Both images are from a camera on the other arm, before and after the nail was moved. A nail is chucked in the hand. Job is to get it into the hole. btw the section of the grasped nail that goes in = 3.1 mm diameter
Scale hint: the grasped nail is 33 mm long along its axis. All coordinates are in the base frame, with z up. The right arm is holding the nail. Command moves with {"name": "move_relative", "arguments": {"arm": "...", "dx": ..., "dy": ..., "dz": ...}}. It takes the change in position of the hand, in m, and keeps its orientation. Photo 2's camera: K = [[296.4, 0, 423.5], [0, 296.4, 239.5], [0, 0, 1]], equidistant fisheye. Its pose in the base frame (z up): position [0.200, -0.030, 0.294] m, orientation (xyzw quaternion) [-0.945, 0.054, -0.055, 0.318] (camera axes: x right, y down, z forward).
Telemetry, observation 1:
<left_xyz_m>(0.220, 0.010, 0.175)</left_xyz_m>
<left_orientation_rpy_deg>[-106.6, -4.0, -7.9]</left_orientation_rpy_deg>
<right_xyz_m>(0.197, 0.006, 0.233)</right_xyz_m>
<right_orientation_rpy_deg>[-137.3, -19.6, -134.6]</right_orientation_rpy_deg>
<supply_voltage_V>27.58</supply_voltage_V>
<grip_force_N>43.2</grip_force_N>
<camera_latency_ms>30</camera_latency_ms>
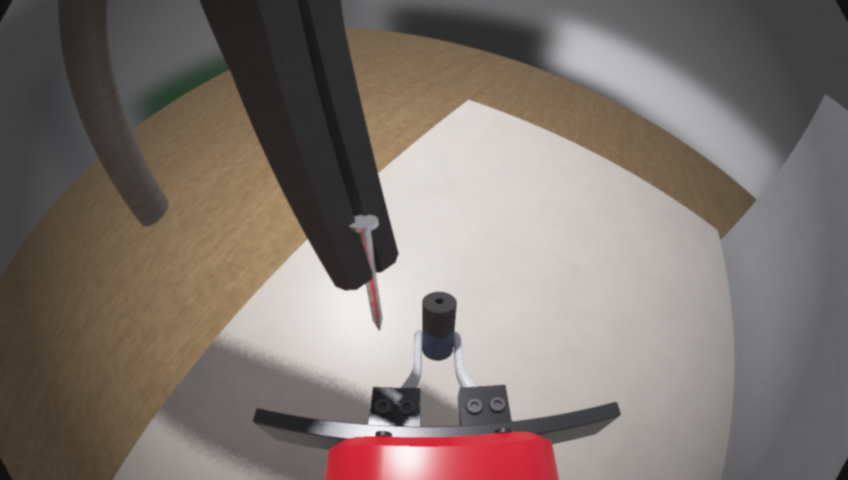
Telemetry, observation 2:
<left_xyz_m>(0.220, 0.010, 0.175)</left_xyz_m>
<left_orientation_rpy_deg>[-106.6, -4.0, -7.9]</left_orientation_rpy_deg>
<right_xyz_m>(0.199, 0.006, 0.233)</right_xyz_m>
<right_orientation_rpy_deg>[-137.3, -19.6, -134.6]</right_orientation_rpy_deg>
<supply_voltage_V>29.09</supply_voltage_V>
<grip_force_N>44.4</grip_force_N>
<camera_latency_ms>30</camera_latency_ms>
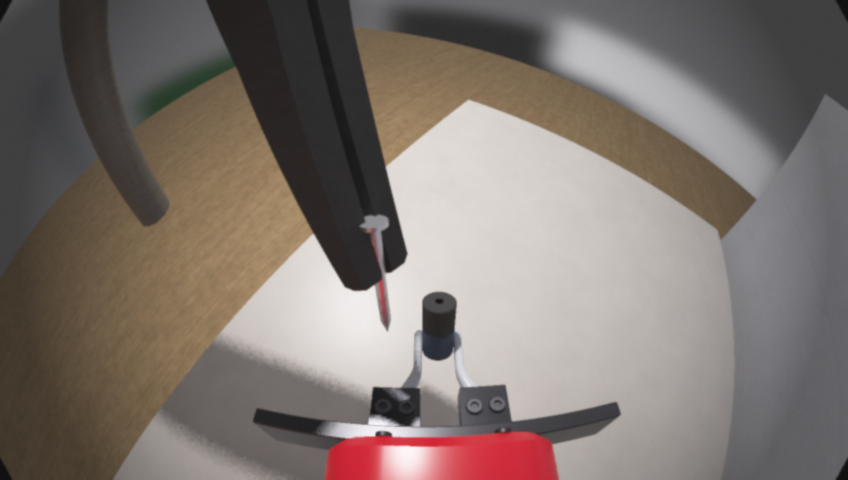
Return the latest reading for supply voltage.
29.09 V
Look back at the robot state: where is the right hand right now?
(0.199, 0.006, 0.233)
